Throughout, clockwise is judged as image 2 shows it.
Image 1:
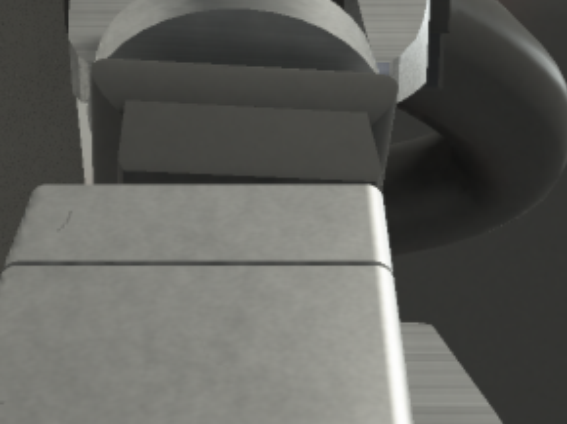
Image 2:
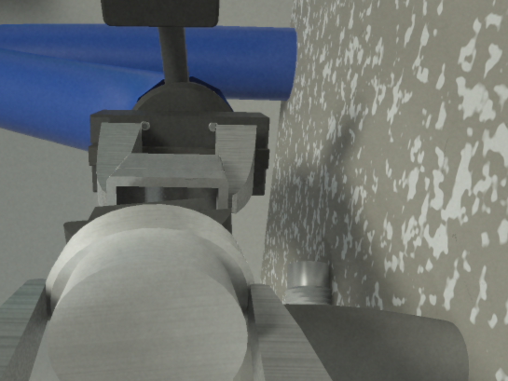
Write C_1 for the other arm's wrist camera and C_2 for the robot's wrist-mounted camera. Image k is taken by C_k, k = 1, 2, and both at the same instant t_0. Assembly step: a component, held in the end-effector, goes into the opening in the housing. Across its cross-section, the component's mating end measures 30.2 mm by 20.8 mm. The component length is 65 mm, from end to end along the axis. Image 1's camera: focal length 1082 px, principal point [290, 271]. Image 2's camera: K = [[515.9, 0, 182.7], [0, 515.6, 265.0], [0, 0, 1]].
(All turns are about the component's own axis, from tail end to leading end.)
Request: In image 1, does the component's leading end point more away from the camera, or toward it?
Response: Toward
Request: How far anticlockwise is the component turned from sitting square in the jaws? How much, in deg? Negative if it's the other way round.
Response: 5
